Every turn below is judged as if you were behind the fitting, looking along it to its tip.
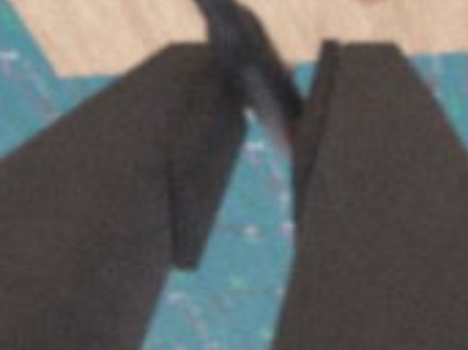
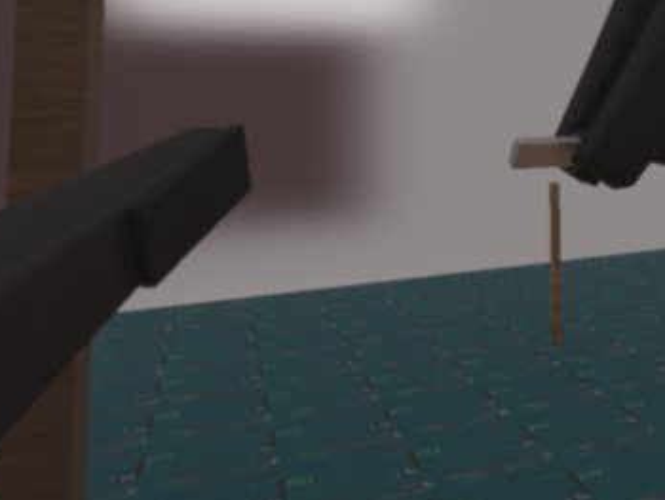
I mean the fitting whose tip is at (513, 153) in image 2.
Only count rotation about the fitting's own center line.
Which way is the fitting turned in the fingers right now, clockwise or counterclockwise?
counterclockwise
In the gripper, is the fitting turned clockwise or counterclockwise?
counterclockwise
